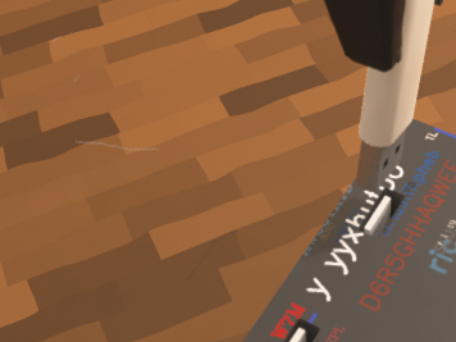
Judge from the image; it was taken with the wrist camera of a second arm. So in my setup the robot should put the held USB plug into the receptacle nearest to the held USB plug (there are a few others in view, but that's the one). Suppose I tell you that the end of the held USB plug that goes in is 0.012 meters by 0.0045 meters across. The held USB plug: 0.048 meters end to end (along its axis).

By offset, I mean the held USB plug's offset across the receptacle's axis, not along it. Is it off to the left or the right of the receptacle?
left

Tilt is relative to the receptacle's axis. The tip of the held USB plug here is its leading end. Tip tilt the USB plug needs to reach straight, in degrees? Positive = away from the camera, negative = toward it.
+11°

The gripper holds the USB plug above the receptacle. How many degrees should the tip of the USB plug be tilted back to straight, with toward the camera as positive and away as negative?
-11°

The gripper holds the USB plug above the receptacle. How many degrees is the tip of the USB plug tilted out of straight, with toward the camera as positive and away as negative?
+11°

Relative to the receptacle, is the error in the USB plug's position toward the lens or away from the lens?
Away from the lens

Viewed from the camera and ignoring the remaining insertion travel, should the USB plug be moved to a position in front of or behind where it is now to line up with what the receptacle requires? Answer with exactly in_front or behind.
in_front

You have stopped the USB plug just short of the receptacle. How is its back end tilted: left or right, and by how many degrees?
Right, 6°

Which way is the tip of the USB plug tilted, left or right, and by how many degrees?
Left, 6 degrees

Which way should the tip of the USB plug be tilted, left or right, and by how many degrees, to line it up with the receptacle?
Right, 6 degrees
